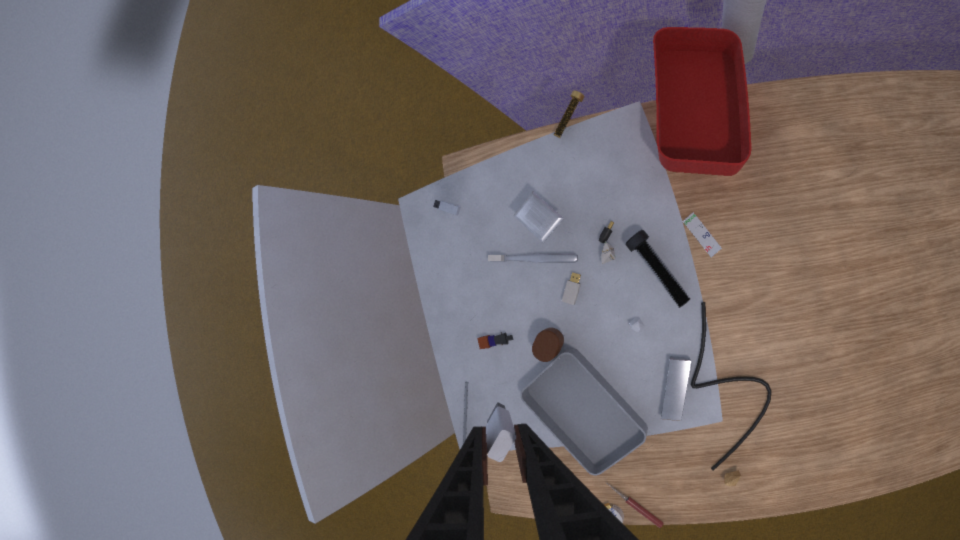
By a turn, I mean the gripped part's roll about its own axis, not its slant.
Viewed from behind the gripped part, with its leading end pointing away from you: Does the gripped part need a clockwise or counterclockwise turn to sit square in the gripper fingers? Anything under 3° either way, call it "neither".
counterclockwise
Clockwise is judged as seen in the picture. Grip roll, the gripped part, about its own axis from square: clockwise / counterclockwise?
clockwise
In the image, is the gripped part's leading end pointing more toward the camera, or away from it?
away
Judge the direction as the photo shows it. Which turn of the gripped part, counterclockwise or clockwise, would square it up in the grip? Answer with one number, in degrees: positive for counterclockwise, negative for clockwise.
30
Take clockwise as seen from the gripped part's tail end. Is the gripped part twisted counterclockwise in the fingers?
no
